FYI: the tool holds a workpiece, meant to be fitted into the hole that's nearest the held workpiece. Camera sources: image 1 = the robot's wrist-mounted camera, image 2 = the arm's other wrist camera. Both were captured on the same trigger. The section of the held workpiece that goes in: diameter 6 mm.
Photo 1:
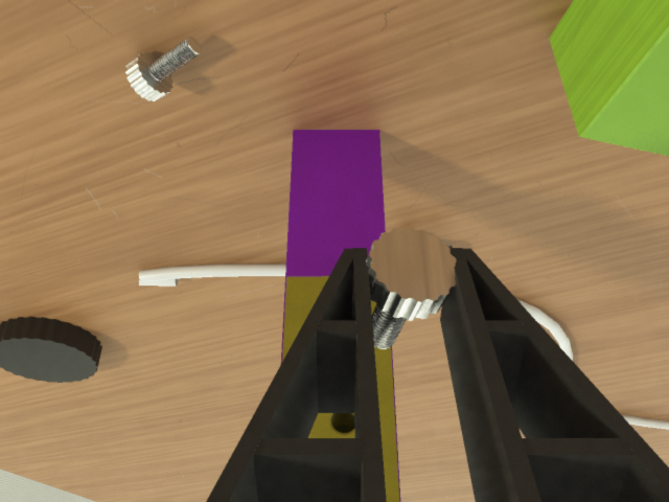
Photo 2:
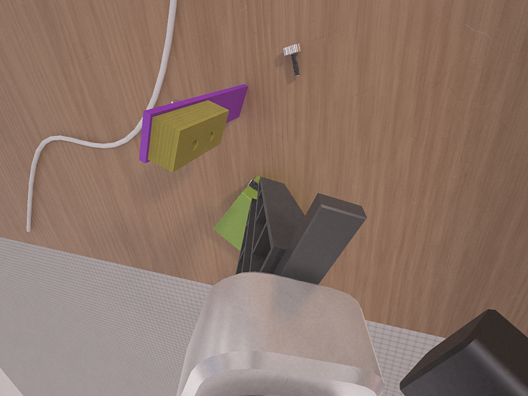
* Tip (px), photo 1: x=380, y=335
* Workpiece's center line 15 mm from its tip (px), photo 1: x=401, y=291
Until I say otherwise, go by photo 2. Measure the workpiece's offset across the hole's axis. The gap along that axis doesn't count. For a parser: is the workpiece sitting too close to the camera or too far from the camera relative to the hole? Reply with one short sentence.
It is too far from the camera.
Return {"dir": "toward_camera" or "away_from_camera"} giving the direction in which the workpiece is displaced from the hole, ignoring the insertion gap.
{"dir": "away_from_camera"}
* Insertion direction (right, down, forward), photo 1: [0.00, 0.57, 0.82]
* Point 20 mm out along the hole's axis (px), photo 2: x=222, y=159
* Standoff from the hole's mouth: 41 mm
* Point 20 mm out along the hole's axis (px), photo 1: x=345, y=384
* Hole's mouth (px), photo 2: x=194, y=145
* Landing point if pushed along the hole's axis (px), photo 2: x=193, y=153
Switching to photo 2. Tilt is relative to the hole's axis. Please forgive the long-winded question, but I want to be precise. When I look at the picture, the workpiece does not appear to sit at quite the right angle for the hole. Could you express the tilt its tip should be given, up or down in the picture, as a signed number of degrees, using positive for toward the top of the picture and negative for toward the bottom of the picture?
-7.5°
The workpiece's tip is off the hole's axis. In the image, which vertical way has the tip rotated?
Up
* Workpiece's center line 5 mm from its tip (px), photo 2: x=256, y=186
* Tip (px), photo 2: x=250, y=182
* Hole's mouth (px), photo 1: x=344, y=419
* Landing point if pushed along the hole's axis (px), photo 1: x=370, y=416
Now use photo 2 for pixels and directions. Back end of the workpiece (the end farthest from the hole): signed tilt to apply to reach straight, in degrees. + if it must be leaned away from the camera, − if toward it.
-6.9°
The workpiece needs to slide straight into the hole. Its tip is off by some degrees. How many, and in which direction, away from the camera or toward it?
6.9 degrees, toward the camera.
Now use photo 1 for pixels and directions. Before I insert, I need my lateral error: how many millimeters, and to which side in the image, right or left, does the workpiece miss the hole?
6 mm, right
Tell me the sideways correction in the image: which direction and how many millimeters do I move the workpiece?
Left, 6 mm
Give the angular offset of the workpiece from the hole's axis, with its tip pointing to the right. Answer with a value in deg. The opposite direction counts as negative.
-9.8
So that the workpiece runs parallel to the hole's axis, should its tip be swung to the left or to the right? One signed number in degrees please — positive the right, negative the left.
9.8
